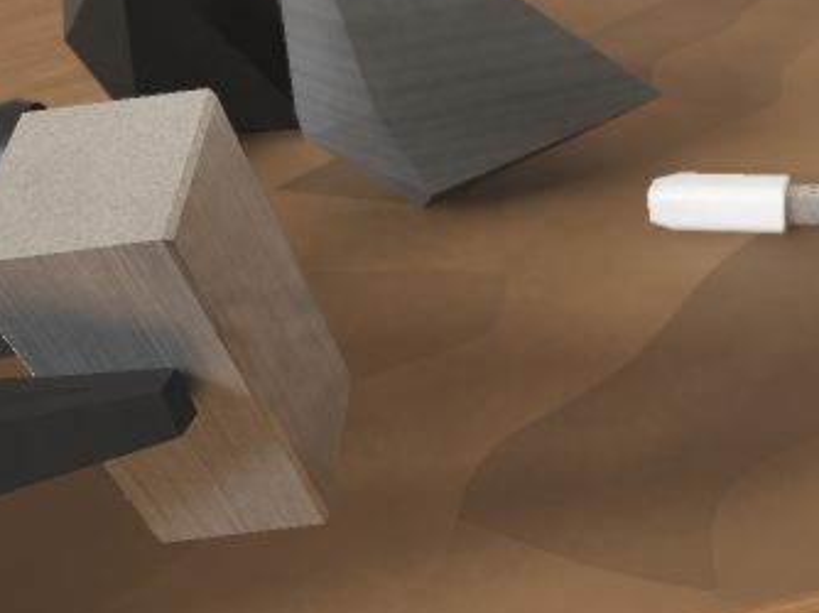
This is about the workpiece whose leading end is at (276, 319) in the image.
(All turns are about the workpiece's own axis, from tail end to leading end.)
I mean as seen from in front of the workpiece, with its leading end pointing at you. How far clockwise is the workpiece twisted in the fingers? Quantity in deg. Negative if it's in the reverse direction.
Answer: -16.0
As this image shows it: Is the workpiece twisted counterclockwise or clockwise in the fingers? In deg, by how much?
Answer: counterclockwise, 16.0 deg
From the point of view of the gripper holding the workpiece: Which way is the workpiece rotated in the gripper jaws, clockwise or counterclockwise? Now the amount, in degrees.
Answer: clockwise, 16.0 deg
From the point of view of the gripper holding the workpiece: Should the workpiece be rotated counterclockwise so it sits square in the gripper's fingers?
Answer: yes
